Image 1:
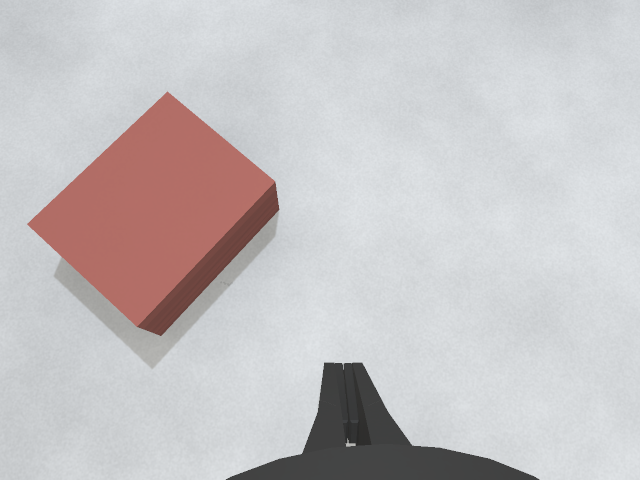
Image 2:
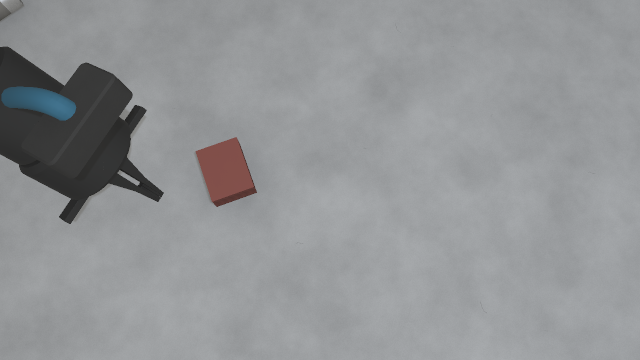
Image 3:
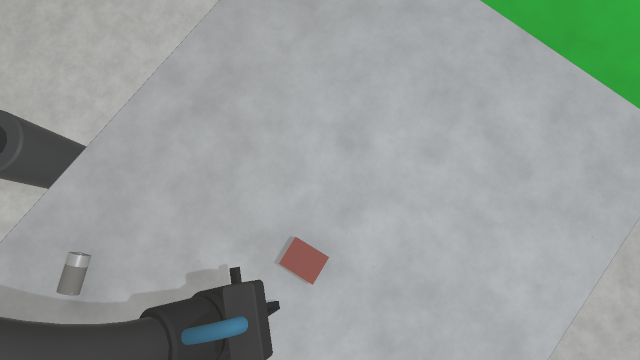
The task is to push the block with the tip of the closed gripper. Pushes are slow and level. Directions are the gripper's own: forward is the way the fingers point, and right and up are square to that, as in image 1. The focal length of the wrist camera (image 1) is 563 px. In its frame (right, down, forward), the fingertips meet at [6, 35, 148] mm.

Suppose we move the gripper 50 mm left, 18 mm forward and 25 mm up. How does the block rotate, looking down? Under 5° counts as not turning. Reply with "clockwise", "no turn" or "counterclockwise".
clockwise
